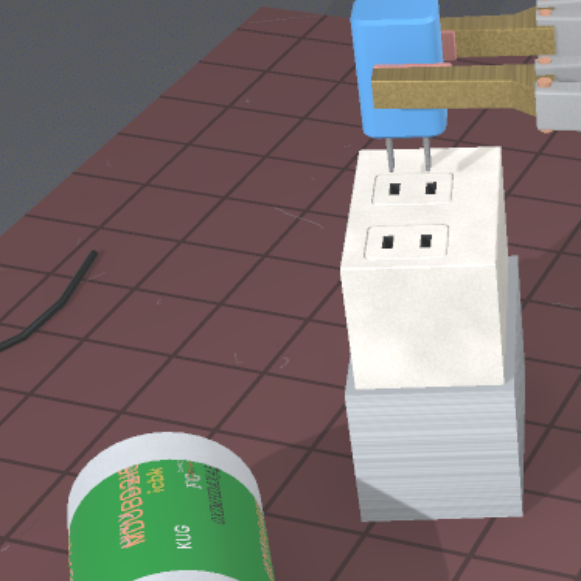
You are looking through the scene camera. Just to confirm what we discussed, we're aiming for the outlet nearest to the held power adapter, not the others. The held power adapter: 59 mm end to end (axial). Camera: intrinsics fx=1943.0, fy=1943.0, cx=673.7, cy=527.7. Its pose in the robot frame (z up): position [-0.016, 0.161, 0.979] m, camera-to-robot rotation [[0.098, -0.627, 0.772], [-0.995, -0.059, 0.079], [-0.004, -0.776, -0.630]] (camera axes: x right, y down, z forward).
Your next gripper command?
It's lined up and straight, so guide it straight in.

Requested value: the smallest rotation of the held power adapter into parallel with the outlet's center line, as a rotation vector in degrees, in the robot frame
[0, 0, 0]

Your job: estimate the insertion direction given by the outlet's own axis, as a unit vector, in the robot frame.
[0.00, 0.00, -1.00]
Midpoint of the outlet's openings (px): (412, 188)
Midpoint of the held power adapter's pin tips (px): (410, 167)
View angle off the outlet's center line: 61 degrees
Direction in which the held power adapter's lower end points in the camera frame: [0.00, 0.78, 0.63]
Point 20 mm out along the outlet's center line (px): (407, 137)
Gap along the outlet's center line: 7.9 mm
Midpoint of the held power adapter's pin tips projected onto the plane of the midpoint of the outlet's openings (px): (412, 188)
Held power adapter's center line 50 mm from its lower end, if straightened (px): (396, 33)
